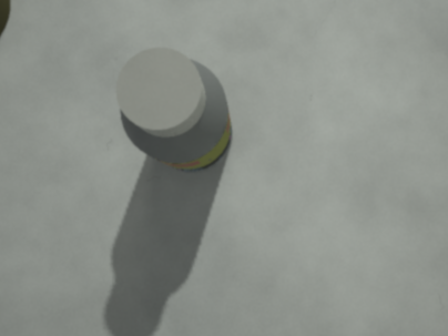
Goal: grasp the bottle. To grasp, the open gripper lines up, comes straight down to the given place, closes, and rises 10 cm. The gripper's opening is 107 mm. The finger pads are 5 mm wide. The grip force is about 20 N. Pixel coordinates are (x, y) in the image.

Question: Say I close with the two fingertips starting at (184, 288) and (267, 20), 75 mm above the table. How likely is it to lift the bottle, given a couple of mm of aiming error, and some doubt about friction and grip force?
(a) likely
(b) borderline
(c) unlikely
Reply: c
